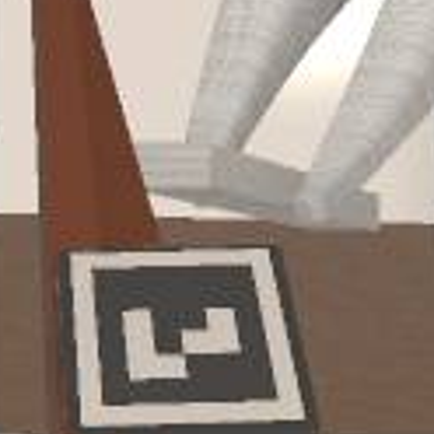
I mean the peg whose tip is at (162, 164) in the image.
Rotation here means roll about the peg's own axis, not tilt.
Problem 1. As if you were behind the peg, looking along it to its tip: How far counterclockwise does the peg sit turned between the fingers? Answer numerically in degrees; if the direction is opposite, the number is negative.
-6
